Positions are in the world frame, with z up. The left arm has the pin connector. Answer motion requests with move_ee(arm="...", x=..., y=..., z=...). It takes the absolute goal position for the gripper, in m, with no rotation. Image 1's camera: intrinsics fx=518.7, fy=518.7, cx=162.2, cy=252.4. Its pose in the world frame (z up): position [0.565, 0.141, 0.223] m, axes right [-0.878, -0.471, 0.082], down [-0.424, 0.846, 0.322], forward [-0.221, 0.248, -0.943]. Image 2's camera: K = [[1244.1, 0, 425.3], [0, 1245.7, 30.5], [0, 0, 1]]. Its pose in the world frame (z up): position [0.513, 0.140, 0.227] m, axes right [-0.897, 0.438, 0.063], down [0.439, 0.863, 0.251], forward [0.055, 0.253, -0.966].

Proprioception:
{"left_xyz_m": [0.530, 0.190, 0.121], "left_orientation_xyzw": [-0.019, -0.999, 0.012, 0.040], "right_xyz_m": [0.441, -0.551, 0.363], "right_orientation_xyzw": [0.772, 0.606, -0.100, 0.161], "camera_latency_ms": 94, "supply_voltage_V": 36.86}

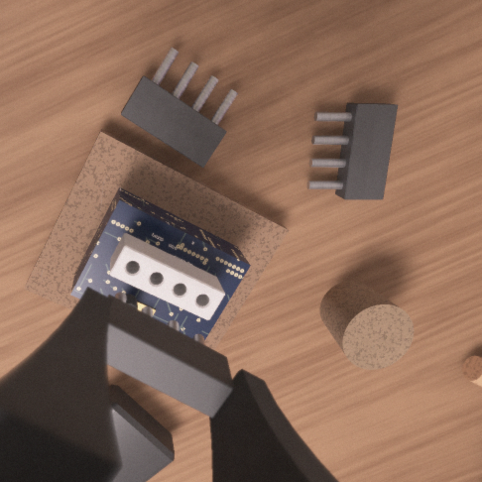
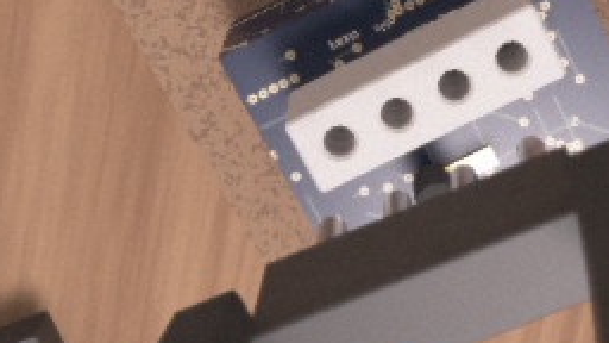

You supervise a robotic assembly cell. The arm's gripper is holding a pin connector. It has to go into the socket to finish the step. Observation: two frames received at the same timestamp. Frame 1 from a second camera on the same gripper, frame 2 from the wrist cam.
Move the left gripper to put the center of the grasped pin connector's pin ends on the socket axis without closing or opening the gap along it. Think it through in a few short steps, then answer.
Now at [0.530, 0.190, 0.121]
Move by [-0.002, -0.004, 0.000]
x: 0.530 - 0.002 = 0.528
y: 0.190 - 0.004 = 0.186
z: 0.121 + 0.000 = 0.121
=> move_ee(arm="left", x=0.528, y=0.186, z=0.121)
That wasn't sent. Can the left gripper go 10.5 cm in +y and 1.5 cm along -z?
move_ee(arm="left", x=0.530, y=0.295, z=0.106)
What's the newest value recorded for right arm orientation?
[0.772, 0.606, -0.100, 0.161]
